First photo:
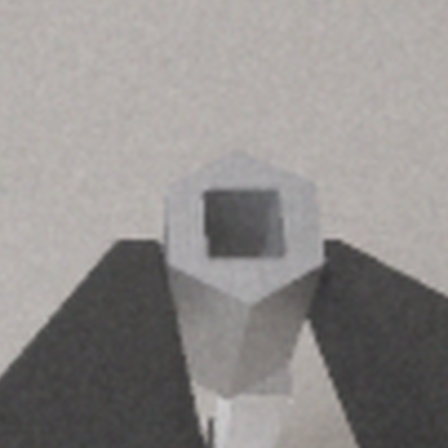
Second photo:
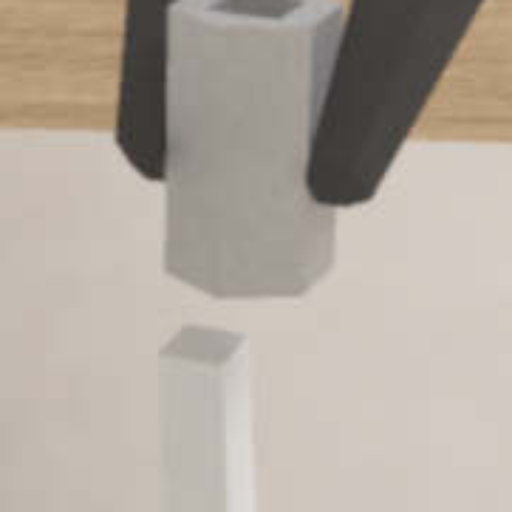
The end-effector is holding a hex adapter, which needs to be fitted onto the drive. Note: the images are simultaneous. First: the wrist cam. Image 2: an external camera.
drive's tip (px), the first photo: [261, 367]
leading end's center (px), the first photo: [223, 331]
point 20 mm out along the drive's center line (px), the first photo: [277, 308]
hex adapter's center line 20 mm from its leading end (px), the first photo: [233, 276]
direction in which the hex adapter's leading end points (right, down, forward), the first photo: [0.02, 0.51, 0.86]
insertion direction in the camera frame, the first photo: [0.00, 0.58, 0.81]
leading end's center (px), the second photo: [249, 271]
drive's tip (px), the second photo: [203, 344]
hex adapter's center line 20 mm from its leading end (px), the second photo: [253, 124]
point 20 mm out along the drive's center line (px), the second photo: [197, 205]
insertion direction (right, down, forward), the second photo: [0.01, 0.93, 0.37]
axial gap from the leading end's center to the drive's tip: 12 mm
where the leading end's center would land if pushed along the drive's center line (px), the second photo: [252, 353]
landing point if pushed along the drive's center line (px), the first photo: [216, 365]

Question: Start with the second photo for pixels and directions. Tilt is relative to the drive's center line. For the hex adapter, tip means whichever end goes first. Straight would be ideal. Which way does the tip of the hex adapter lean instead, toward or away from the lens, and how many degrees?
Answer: Toward the lens, 4.0°

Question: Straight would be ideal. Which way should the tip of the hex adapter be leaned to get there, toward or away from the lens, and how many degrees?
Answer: Away from the lens, 4.0°

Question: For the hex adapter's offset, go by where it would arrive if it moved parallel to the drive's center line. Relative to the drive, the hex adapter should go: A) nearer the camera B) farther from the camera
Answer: B

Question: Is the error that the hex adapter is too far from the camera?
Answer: No

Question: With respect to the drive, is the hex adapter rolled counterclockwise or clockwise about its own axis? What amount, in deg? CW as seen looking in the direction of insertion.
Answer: 0.4° counterclockwise

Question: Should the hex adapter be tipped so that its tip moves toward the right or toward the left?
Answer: Its tip should move toward the right.

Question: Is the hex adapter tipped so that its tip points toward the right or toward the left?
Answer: Its tip points toward the left.
